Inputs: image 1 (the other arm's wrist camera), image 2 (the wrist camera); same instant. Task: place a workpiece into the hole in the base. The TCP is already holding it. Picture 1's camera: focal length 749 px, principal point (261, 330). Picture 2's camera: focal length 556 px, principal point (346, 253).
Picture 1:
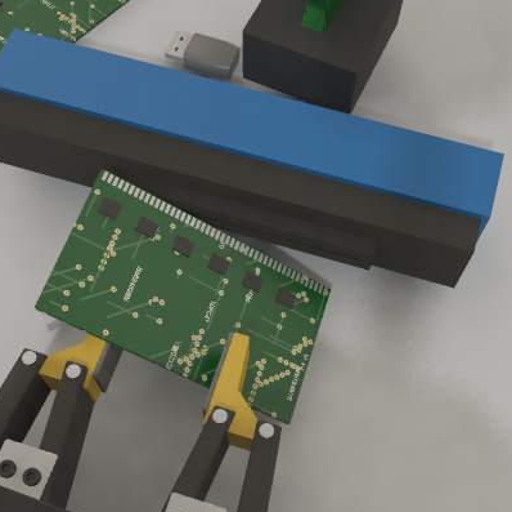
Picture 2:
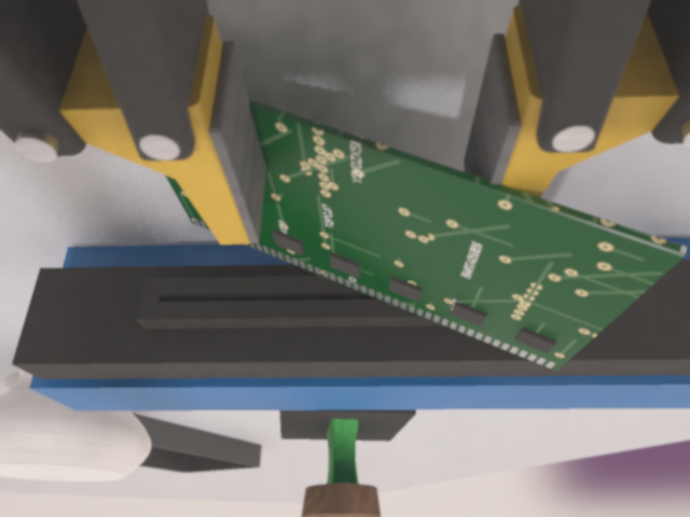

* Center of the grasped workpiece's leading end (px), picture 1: (221, 232)
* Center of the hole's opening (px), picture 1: (232, 224)
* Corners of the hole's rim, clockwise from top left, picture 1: (116, 191), (353, 256), (352, 259), (117, 194)
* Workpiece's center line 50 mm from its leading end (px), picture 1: (174, 354)
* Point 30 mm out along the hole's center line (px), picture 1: (206, 295)
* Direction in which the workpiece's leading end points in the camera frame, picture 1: [0.30, -0.87, 0.40]
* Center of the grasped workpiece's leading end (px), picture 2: (361, 288)
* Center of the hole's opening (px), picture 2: (349, 296)
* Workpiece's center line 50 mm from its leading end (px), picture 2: (356, 162)
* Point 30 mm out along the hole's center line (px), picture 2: (344, 234)
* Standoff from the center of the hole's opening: 4.3 mm
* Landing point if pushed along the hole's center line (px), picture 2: (361, 295)
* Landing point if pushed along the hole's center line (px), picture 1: (225, 222)
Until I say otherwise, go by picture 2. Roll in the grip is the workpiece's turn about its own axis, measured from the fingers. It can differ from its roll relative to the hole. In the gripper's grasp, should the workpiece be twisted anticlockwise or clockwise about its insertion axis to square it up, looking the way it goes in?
Anticlockwise
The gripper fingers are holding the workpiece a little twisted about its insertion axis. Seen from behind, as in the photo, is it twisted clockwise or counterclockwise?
Clockwise
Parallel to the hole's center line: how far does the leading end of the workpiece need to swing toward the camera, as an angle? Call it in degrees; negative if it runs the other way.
1
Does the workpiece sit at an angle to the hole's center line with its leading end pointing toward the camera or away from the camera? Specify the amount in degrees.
Away, 1°
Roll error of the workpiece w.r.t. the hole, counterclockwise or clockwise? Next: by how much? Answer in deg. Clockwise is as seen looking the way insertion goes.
Clockwise, 24°
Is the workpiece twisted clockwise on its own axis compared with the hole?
Yes
